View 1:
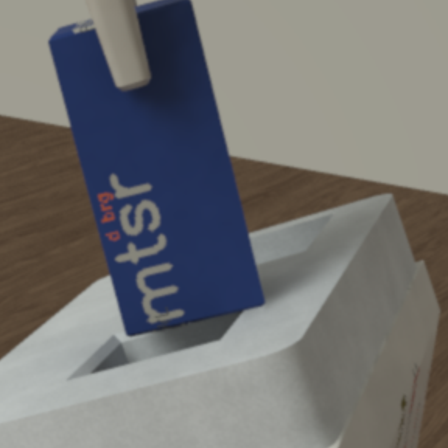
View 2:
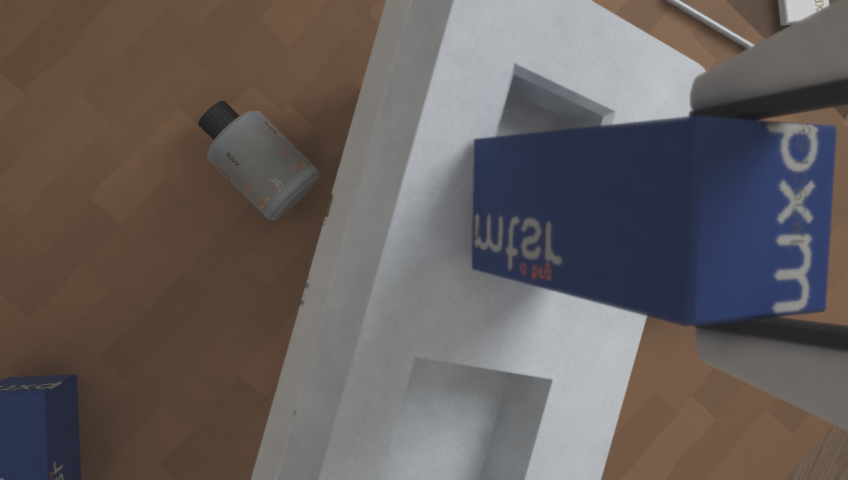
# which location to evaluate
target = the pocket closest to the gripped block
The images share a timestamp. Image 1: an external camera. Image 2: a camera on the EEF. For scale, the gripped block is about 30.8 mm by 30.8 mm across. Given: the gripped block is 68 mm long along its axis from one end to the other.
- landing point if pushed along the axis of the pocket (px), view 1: (197, 315)
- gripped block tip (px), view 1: (194, 305)
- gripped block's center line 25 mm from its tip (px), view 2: (590, 208)
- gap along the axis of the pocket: 2.4 mm

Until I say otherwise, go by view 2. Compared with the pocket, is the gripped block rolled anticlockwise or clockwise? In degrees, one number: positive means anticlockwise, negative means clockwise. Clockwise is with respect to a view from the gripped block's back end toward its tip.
+15.3

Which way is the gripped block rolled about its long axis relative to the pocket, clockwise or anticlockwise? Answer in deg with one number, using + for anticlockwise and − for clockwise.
+15.3
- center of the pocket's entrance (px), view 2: (548, 156)
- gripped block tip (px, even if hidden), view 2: (526, 204)

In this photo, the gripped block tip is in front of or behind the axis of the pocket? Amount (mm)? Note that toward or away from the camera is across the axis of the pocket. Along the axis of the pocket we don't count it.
7.1 mm in front
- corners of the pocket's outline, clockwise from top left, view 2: (518, 73), (608, 116), (576, 231), (482, 200)
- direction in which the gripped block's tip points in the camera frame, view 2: [-0.41, -0.08, 0.91]

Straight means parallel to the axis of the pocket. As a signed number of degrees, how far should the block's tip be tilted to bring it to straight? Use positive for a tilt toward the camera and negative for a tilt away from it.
+5.5°

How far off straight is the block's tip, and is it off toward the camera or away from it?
5.5°, away from the camera
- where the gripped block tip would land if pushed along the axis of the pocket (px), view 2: (520, 203)
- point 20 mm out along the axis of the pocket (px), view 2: (605, 160)

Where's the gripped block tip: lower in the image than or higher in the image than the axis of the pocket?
lower

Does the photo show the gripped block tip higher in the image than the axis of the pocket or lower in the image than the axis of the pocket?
lower
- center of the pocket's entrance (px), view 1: (163, 337)

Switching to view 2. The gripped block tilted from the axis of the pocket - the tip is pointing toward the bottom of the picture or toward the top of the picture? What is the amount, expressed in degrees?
3.3° down

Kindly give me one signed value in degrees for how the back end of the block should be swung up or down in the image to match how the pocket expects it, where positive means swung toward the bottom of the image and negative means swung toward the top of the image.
+3.3°

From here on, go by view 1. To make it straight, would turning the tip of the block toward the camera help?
Yes

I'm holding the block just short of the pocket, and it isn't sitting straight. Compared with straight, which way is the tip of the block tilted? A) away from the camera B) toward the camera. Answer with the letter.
A
